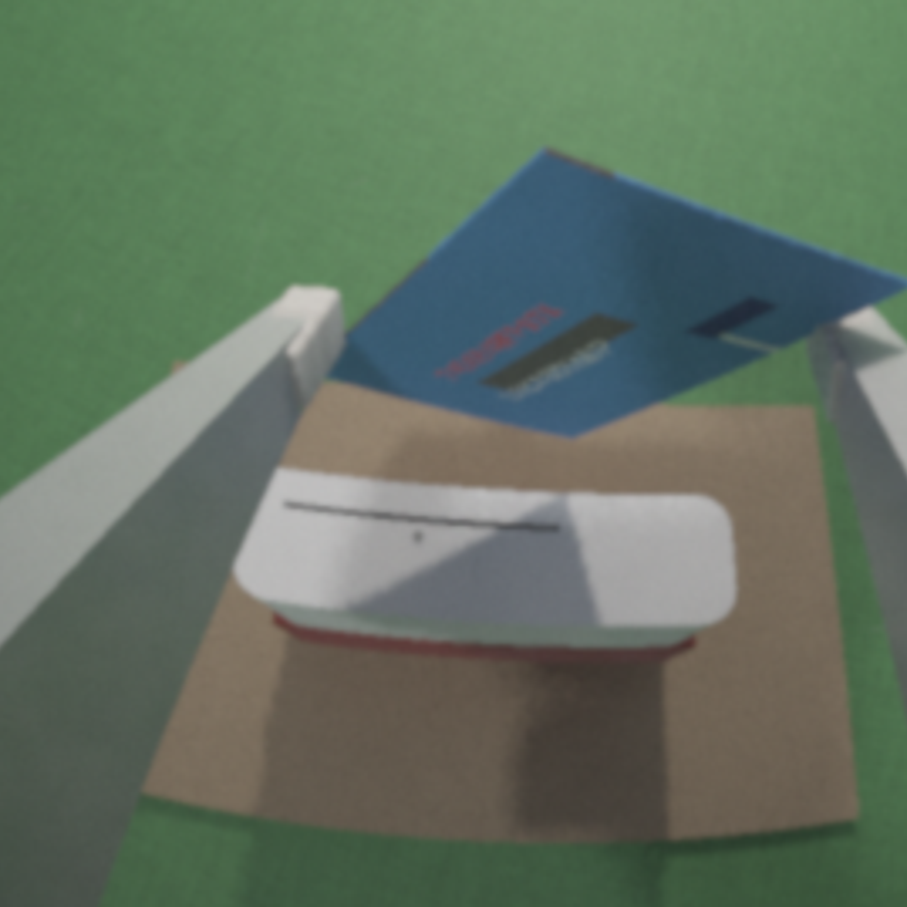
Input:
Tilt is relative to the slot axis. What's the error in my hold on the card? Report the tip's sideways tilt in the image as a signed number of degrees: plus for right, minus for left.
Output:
-24°

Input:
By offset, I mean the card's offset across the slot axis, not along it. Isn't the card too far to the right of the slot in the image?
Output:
Yes

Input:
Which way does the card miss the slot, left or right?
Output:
right

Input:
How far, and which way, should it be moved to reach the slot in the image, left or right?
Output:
8.4 mm left

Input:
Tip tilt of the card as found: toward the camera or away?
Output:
As found, the tip is tilted 10° away from the camera.

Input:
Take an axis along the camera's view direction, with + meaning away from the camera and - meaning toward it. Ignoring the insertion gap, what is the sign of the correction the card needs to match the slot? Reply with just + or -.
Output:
-

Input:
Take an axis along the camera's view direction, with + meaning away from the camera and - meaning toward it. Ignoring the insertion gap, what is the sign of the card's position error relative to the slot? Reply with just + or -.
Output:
+

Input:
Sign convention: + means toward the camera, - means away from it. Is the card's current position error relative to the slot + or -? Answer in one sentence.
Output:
The error is -.
